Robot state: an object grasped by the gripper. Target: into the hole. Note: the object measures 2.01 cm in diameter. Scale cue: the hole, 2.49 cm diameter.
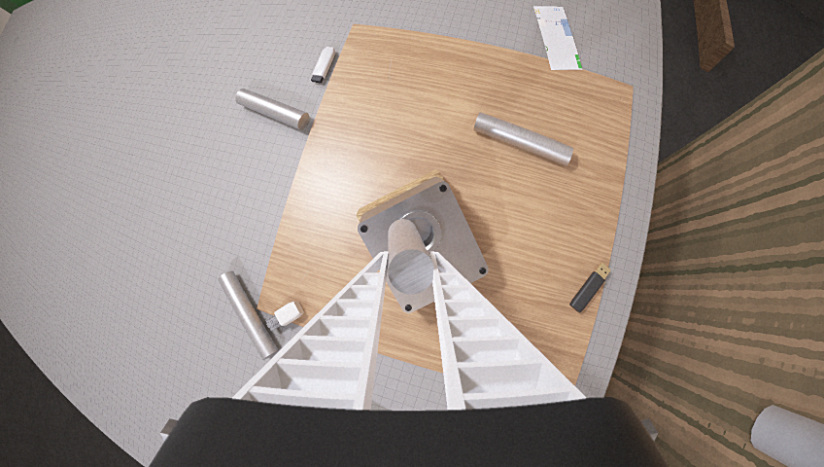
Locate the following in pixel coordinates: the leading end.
(402, 233)
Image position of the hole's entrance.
(418, 234)
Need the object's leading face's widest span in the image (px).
29 px
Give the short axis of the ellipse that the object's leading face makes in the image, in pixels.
29 px
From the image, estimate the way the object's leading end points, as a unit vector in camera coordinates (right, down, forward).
[-0.05, -0.18, 0.98]
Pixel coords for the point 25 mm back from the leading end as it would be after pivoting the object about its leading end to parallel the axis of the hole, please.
(404, 243)
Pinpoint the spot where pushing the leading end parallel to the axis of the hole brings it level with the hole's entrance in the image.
(401, 222)
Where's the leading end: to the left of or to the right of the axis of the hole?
Left
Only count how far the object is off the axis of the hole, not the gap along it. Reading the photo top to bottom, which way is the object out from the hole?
Toward the top
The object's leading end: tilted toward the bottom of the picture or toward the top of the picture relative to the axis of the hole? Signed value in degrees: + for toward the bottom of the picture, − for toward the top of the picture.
4
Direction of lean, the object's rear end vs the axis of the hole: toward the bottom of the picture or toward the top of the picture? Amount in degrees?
Up, 4°
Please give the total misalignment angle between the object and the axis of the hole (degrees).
4°
